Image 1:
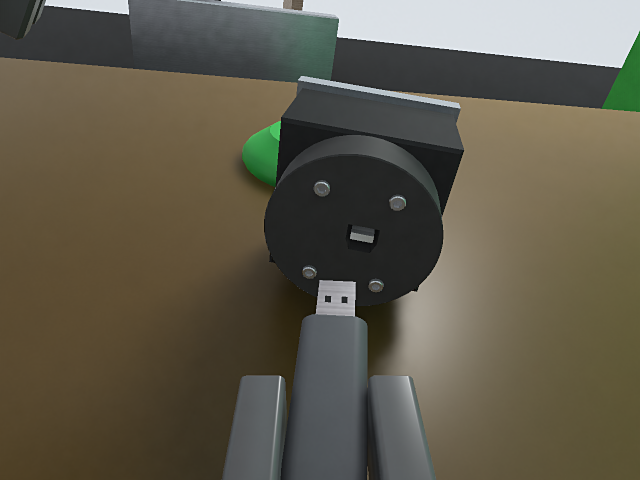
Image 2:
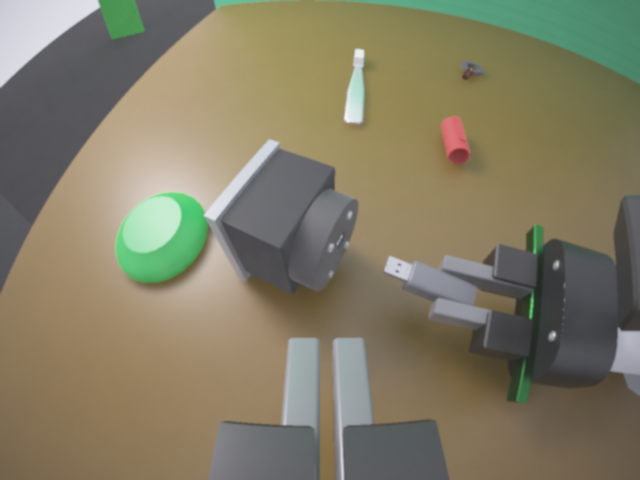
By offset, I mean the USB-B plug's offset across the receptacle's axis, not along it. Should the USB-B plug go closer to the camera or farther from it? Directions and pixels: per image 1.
Farther

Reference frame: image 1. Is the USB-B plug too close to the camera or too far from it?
Too close

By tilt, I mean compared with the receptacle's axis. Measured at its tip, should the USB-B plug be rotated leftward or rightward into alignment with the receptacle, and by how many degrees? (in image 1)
Rightward, 5°

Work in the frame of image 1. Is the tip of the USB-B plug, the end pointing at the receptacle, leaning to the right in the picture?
No

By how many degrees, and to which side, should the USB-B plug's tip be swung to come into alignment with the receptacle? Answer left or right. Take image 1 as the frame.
5 degrees, right

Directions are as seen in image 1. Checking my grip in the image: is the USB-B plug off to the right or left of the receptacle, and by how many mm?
Left, 4 mm

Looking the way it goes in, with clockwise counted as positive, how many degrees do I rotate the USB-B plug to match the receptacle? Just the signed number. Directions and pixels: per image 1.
+8

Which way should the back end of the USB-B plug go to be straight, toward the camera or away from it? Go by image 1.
Toward the camera, by 7°.

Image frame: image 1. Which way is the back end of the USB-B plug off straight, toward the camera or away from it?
Away from the camera, by 7°.
